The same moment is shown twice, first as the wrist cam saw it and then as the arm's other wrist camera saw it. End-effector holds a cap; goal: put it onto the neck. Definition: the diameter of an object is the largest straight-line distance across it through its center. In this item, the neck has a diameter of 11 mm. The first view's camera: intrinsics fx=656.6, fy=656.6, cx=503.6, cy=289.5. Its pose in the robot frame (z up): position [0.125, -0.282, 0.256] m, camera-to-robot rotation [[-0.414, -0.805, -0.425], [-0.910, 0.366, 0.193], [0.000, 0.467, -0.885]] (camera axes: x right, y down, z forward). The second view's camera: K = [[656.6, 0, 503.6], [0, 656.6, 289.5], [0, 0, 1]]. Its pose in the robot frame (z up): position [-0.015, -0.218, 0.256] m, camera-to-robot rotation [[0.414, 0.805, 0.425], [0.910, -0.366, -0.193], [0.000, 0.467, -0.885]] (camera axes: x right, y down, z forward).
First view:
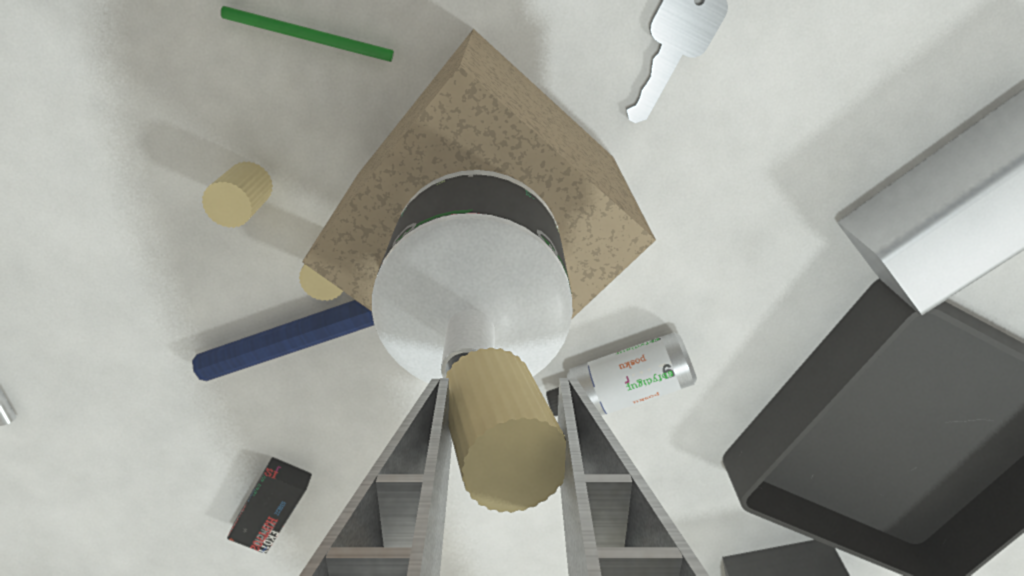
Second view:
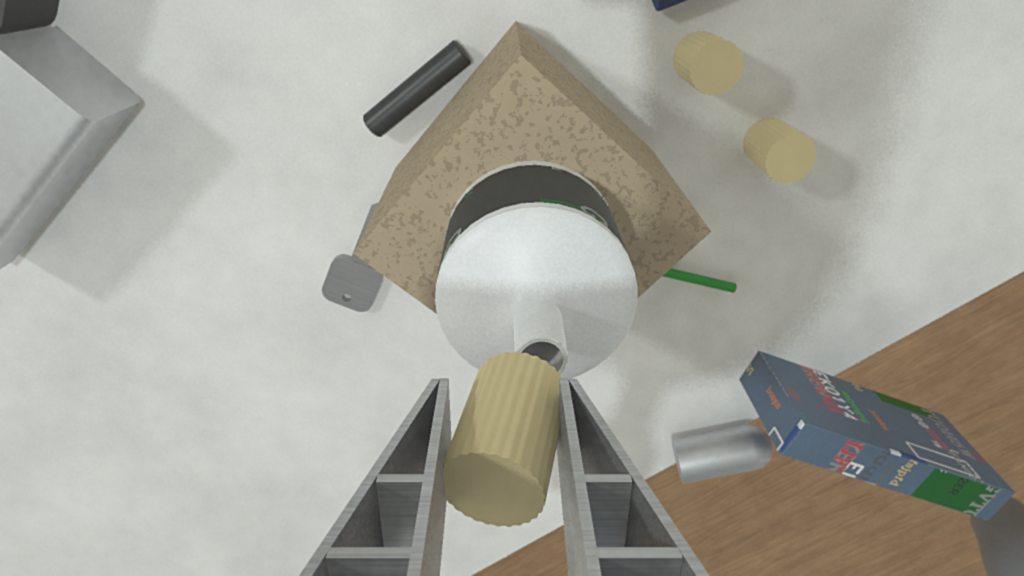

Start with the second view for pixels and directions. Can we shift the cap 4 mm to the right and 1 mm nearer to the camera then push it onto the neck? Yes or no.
No. Tilt the cap's rear end 13° to the right and 6° nearer to the camera, pivoting on its leading end. Then make that move, and guide it straight on.
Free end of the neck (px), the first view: (467, 370)
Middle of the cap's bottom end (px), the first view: (487, 389)
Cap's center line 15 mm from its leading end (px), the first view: (503, 431)
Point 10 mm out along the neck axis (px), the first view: (464, 400)
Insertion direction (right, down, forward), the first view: [0.00, -0.47, 0.88]
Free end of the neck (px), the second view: (541, 360)
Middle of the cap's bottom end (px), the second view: (521, 388)
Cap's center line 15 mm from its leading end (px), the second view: (504, 444)
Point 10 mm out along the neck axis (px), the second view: (544, 389)
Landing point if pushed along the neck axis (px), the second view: (520, 364)
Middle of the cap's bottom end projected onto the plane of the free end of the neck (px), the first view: (488, 365)
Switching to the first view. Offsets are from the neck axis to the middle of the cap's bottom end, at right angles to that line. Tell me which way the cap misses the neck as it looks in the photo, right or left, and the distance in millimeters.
Right, 4 millimeters
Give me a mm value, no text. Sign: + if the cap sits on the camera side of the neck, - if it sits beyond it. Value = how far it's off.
1
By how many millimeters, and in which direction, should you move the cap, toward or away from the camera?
1 mm away from the camera
